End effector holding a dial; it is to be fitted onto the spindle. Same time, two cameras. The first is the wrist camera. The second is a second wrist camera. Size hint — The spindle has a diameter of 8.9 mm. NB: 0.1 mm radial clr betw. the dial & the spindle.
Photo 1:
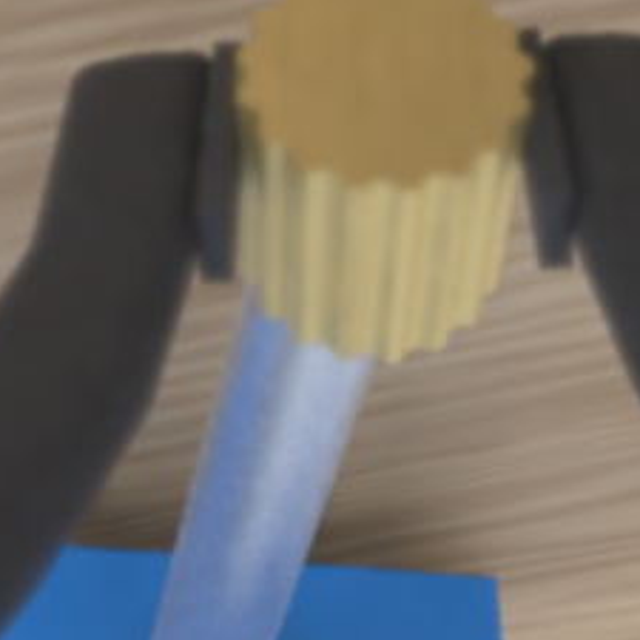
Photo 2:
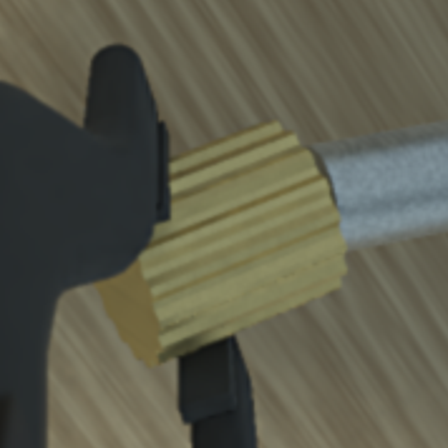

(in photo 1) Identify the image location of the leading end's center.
[370, 249]

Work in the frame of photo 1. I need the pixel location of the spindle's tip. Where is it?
[340, 229]

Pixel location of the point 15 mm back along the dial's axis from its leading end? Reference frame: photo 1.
[384, 78]

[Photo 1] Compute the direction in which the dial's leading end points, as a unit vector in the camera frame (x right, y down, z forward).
[-0.02, 0.58, 0.81]

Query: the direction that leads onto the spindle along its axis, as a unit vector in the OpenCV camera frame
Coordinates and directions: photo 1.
[-0.18, 0.64, 0.75]

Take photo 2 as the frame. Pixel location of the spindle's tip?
[315, 200]

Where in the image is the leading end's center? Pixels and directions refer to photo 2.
[298, 205]

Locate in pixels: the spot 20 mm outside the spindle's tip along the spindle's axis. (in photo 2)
[75, 246]

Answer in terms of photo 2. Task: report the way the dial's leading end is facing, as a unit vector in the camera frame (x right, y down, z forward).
[0.88, -0.32, 0.34]

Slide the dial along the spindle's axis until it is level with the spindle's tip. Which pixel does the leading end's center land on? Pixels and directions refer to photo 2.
[332, 199]

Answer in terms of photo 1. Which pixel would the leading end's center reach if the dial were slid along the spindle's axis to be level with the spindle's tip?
[360, 281]

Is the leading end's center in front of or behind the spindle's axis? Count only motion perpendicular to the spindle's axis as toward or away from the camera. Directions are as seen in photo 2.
In front

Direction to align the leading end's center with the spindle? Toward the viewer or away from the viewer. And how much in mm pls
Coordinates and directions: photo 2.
Away, 3.7 mm

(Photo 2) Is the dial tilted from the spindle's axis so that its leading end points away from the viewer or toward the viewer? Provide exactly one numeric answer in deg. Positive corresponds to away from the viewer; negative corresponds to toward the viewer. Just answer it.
2

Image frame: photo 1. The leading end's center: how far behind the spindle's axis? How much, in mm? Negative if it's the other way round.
-3.1

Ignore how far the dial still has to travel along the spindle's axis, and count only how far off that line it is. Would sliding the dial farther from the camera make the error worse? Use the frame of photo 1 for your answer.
No
